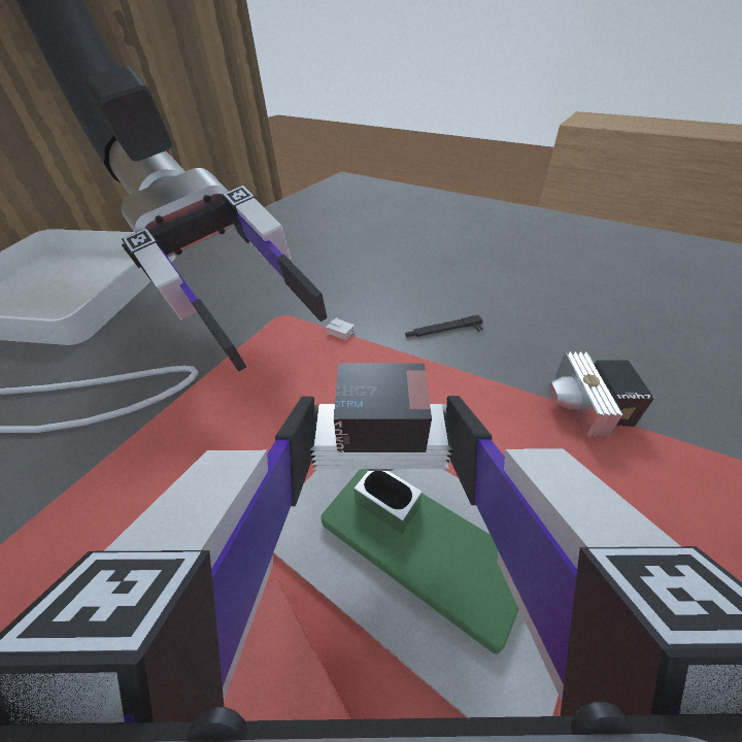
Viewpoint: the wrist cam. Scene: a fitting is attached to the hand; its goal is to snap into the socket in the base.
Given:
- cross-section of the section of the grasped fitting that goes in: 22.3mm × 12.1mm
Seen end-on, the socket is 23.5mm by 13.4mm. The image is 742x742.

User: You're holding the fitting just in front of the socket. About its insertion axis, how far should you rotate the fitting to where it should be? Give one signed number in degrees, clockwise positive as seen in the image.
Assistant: +36°

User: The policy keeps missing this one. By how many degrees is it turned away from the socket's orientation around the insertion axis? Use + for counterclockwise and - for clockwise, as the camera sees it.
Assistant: 36°

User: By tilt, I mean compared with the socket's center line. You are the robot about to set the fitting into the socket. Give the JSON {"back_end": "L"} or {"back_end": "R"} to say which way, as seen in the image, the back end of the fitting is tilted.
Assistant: {"back_end": "R"}

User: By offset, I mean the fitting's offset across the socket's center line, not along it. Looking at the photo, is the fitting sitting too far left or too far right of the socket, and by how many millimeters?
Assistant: Too far left, 3.3 mm

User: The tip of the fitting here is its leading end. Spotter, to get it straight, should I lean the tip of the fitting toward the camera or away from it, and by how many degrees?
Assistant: Toward the camera, 2°

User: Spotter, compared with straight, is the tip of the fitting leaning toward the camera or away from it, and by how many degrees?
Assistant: Away from the camera, 2°

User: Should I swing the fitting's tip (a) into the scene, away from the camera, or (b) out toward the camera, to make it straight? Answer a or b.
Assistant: b

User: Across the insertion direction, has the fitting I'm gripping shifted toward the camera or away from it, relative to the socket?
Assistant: It has shifted away from the camera.

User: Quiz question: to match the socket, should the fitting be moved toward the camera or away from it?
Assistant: Toward it
